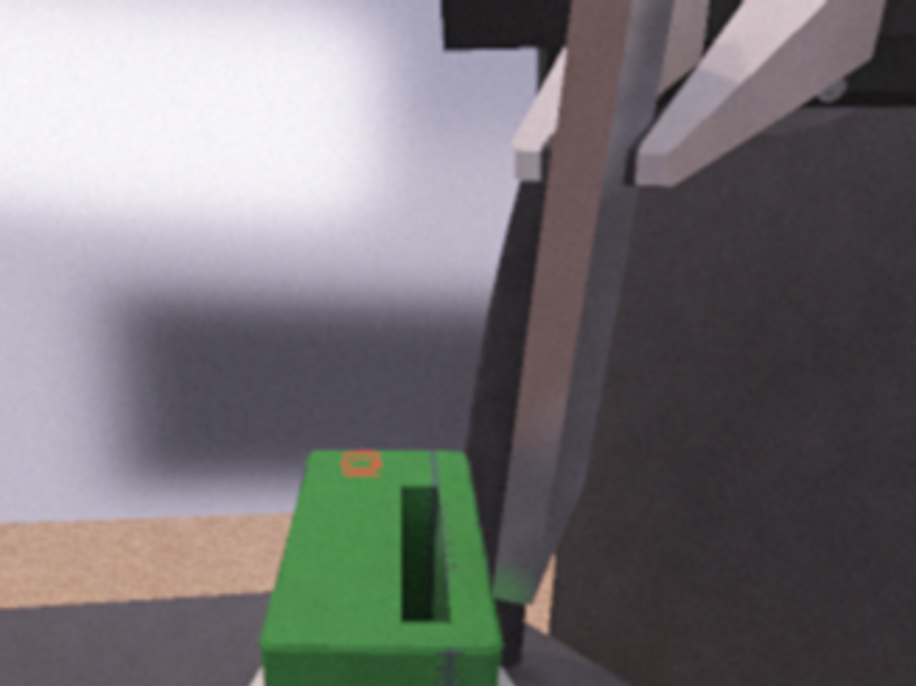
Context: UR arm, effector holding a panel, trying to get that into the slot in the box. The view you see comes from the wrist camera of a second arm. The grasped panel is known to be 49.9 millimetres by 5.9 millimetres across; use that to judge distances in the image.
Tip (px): (544, 533)
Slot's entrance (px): (422, 543)
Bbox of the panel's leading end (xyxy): [491, 479, 584, 606]
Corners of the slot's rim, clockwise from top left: (400, 485), (438, 485), (451, 623), (401, 622)
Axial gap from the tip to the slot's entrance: 1.1 mm
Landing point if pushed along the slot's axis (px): (543, 539)

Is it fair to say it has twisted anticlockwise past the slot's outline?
No

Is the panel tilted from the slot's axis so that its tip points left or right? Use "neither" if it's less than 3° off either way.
neither

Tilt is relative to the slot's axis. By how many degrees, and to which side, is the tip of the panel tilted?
2.1° to the left

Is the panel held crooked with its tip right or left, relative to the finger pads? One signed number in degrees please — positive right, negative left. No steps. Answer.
-2.0

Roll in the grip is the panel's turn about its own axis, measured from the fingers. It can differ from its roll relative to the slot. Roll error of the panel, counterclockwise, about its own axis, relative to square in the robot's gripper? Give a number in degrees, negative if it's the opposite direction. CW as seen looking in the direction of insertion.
10.2

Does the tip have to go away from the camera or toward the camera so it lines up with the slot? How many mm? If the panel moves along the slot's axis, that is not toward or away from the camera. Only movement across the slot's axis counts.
Toward, 4.4 mm
